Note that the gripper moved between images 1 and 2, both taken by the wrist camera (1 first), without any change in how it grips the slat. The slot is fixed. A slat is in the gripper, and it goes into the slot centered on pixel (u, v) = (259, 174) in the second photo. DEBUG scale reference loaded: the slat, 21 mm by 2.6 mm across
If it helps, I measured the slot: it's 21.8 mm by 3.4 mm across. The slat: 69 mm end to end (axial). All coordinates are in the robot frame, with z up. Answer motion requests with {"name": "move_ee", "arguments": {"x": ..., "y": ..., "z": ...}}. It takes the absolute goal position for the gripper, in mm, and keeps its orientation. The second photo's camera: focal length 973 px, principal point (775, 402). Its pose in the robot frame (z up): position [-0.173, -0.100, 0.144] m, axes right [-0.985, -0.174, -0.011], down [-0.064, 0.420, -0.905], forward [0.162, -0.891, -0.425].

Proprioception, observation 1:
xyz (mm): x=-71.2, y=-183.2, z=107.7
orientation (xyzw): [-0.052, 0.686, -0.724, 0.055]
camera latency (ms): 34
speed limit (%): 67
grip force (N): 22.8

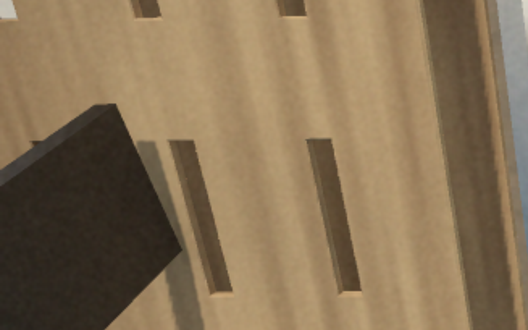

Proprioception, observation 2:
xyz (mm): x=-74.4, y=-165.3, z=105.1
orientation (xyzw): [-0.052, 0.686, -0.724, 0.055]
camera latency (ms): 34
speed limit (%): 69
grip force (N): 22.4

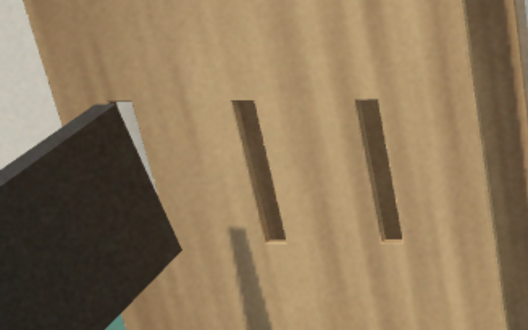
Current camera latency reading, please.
34 ms

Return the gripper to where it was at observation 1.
{"name": "move_ee", "arguments": {"x": -71.2, "y": -183.2, "z": 107.7}}

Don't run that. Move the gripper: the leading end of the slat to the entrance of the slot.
{"name": "move_ee", "arguments": {"x": -74.9, "y": -187.5, "z": 101.2}}
